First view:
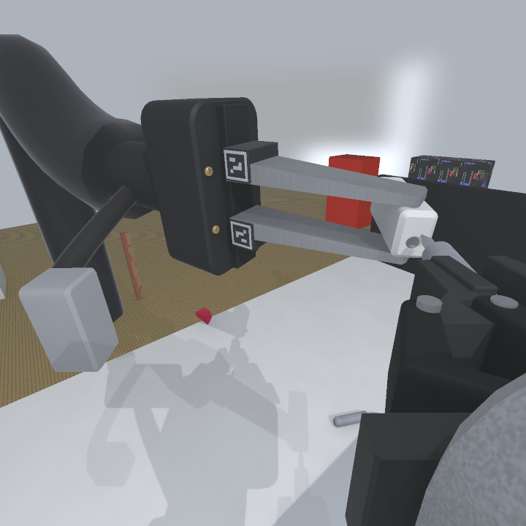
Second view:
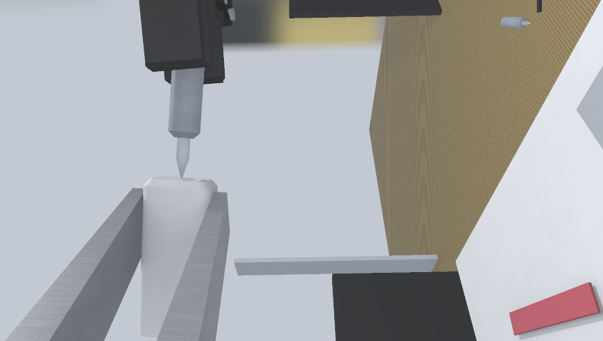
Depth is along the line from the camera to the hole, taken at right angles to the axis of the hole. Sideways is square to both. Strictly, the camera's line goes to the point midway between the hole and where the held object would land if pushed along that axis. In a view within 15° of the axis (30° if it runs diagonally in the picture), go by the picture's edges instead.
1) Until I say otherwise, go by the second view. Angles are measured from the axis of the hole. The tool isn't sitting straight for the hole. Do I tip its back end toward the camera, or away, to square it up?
Toward
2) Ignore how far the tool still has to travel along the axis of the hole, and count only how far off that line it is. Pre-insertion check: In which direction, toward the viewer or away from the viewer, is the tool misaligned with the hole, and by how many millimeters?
Away from the viewer, 3 mm
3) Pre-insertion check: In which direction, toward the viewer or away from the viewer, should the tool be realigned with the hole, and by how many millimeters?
Toward the viewer, 3 mm
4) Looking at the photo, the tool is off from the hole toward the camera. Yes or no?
No
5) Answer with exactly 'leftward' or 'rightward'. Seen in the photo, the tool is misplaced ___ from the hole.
leftward
